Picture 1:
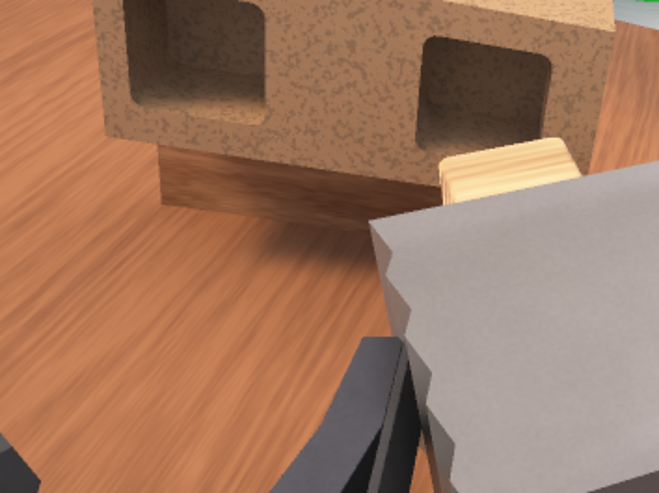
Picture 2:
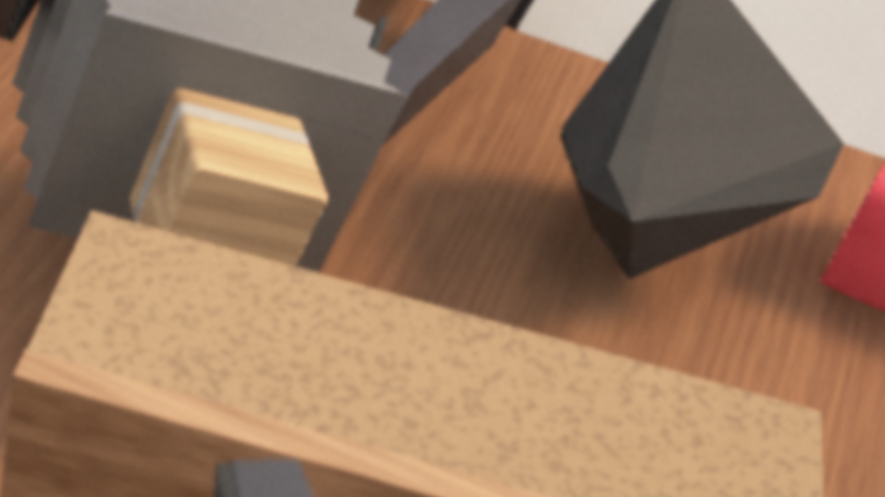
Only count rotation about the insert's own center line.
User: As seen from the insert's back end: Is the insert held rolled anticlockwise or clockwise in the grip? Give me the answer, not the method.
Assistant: Clockwise
